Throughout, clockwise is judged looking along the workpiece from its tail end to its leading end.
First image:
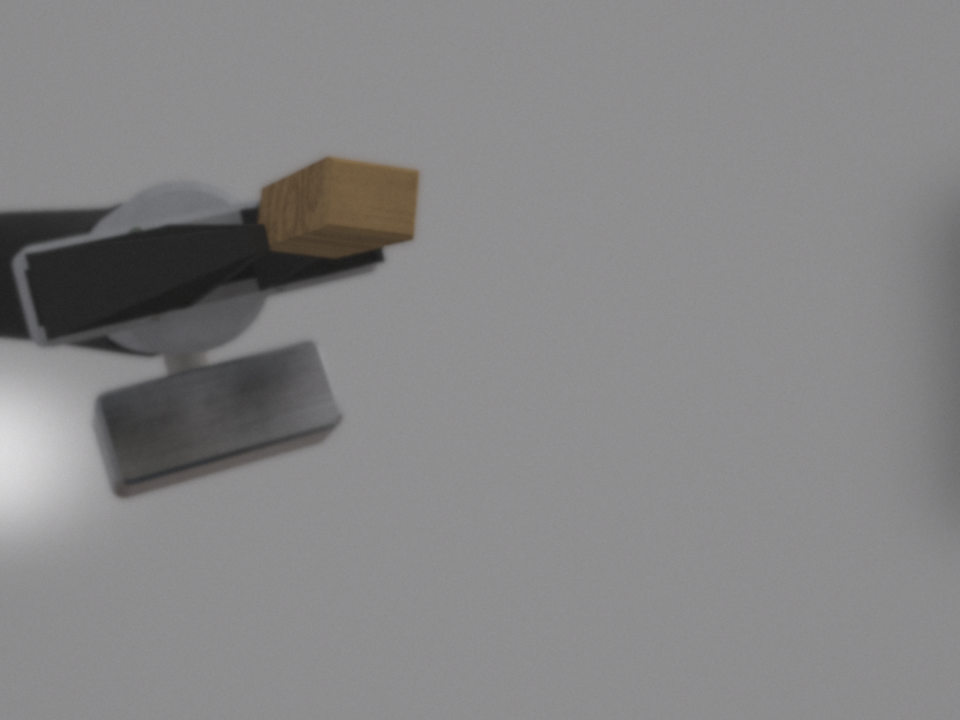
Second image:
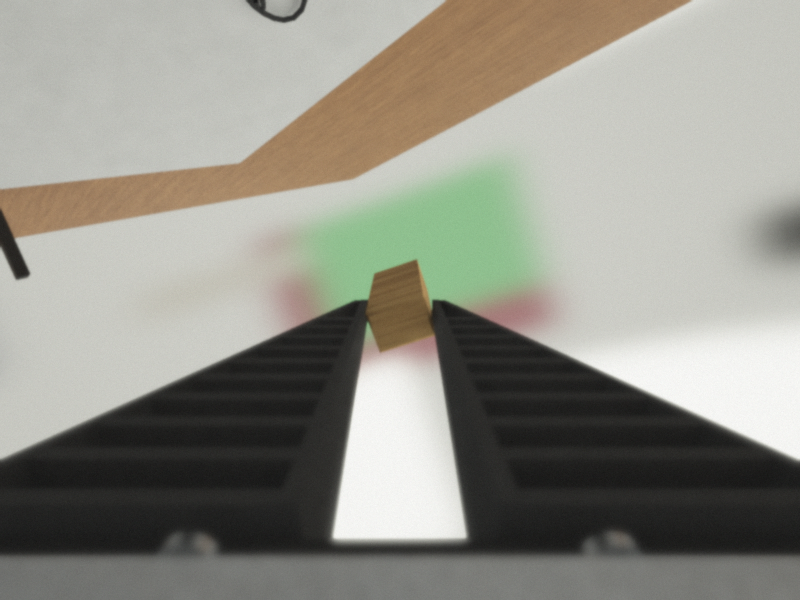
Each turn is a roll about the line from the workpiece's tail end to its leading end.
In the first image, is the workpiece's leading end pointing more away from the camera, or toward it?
toward
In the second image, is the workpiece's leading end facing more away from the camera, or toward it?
away
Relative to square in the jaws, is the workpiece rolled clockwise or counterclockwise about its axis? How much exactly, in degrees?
19.0 deg counterclockwise
